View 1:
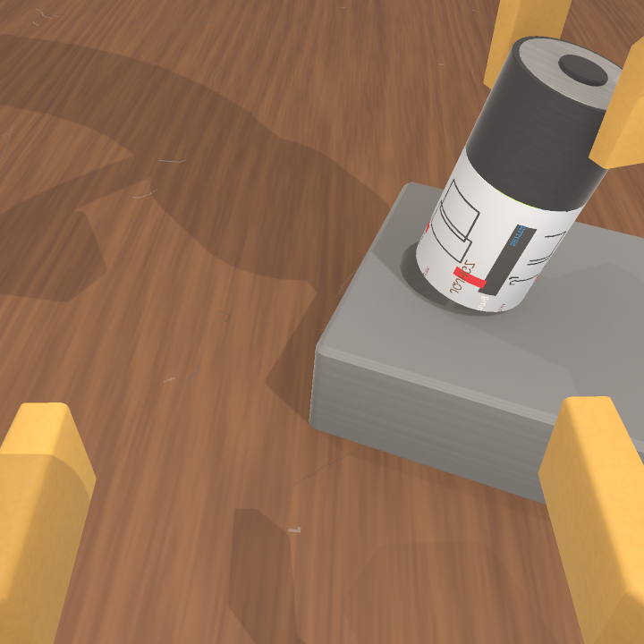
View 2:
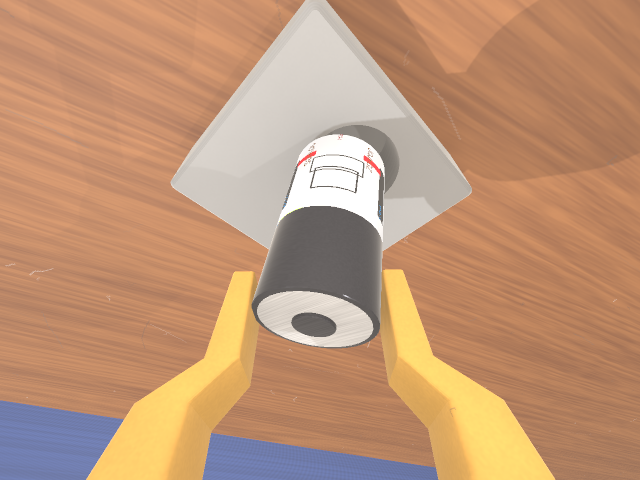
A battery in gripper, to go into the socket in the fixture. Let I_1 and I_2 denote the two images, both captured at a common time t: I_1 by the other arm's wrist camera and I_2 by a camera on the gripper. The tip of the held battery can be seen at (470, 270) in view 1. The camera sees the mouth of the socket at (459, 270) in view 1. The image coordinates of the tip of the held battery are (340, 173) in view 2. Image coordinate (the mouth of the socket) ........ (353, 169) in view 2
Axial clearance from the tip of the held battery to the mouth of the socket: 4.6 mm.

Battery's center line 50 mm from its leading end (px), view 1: (557, 116)
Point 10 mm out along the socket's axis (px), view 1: (466, 242)
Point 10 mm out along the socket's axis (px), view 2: (355, 183)
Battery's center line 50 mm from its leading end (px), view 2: (320, 286)
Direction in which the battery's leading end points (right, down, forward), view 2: [0.15, -0.76, 0.64]
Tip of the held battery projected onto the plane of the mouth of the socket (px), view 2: (339, 167)
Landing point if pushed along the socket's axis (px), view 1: (467, 282)

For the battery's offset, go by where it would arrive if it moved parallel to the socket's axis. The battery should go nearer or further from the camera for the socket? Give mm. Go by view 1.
Further, 4.8 mm.

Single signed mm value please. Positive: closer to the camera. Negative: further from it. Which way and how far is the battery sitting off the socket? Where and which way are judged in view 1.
4.8

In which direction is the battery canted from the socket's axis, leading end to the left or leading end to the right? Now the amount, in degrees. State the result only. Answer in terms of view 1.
Left, 12°

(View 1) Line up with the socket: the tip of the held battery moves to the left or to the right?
Left

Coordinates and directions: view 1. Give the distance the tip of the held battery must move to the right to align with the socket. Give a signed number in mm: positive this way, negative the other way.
-2.9

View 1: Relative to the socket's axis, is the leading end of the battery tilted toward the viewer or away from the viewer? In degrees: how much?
Away, 1°

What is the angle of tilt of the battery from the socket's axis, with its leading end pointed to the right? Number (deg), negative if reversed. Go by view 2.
10

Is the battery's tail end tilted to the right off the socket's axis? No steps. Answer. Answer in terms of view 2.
No

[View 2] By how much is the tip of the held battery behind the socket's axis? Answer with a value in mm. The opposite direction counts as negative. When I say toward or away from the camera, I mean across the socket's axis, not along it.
-1.9
